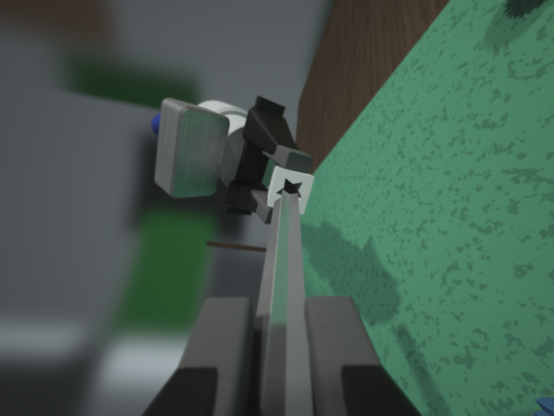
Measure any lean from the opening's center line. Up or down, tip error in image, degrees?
Up 14°
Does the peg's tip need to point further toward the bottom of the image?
Yes
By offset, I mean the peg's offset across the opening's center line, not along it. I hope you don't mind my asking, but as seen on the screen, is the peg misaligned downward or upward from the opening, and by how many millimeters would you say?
Downward, 2.2 mm
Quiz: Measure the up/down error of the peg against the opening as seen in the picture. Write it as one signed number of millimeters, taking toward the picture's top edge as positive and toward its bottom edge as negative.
-2.2 mm
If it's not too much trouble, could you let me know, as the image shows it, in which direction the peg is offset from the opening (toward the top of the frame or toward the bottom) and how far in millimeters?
Toward the bottom of the frame, 2.2 mm
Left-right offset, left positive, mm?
2.8 mm
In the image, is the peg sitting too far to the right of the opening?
No
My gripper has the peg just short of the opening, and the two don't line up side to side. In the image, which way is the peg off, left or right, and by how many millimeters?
Left, 2.8 mm
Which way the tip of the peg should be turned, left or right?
It should be turned to the left.
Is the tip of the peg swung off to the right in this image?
Yes.
